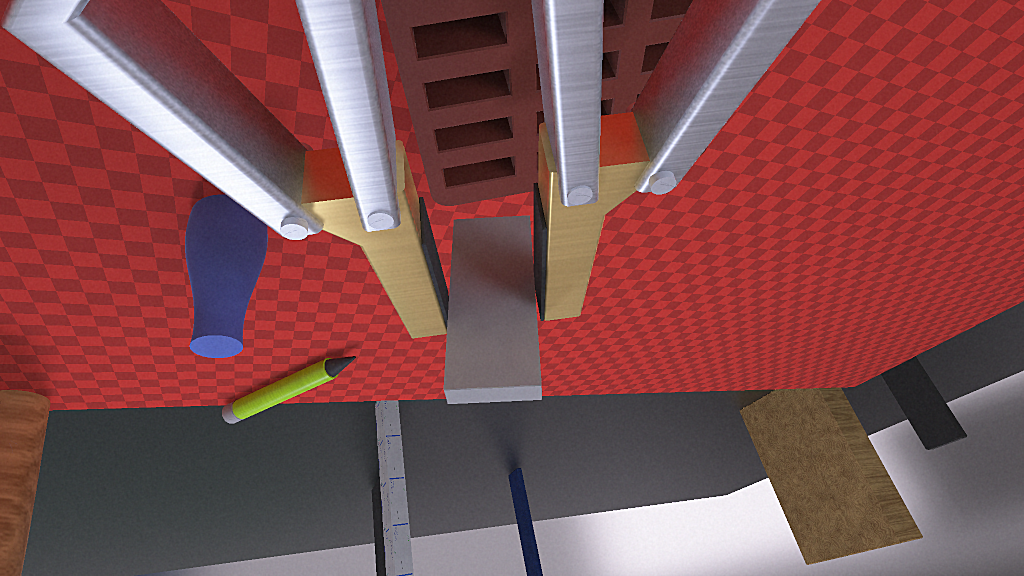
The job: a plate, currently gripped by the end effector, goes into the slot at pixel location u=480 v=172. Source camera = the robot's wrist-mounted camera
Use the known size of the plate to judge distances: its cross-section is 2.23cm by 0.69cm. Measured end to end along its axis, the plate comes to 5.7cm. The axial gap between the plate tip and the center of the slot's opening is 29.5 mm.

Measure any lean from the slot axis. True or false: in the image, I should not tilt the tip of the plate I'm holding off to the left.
False
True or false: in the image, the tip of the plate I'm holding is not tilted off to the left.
True
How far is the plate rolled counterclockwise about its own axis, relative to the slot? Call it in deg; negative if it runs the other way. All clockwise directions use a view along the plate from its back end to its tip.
-1
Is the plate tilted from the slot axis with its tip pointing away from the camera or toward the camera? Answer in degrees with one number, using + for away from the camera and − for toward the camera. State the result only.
8
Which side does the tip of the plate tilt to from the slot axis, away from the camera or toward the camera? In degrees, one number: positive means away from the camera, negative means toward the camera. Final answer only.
8
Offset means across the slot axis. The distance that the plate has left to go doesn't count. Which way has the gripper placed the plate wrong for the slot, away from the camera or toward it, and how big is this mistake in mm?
Toward the camera, 7.8 mm.
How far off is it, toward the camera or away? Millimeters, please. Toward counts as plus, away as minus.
+7.8 mm
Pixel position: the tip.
(492, 225)
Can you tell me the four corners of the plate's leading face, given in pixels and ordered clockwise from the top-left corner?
(453, 218), (529, 214), (530, 231), (456, 235)
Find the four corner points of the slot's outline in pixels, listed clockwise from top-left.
(442, 169), (514, 157), (515, 175), (446, 188)
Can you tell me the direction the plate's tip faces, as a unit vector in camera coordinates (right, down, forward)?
[-0.03, -0.77, 0.63]
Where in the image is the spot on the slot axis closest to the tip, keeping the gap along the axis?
(495, 241)
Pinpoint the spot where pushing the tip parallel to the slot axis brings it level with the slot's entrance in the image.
(476, 155)
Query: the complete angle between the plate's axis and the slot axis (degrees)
12°
